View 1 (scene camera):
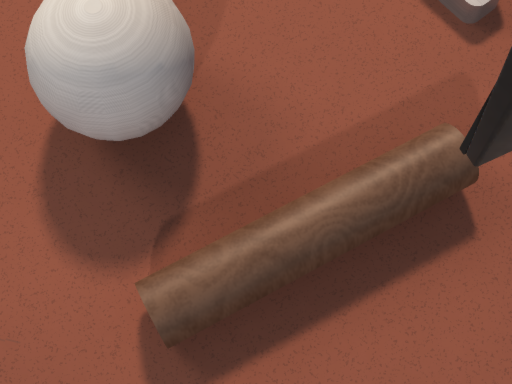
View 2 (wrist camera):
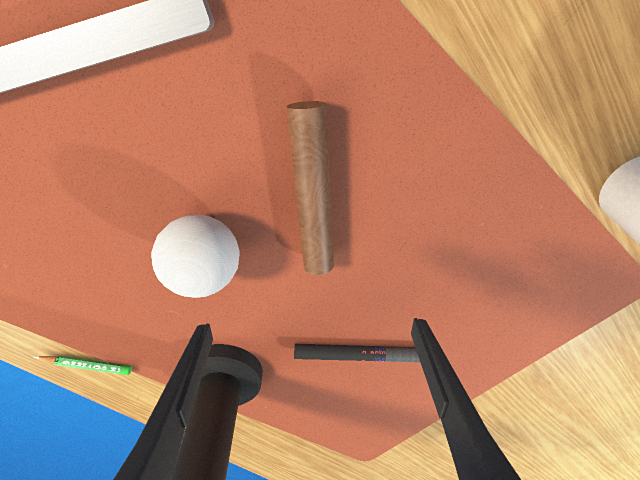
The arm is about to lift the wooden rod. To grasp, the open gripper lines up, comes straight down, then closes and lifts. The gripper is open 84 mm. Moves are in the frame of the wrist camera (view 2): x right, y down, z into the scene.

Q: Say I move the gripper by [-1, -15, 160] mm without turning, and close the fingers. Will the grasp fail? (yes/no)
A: no

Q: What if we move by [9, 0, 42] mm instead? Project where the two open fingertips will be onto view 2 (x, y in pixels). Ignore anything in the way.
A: [252, 310] and [406, 306]

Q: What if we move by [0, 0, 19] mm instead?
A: [224, 320] and [401, 315]

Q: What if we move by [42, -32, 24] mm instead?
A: [313, 251] and [483, 248]

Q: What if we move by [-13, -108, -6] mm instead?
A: [175, 64] and [384, 63]
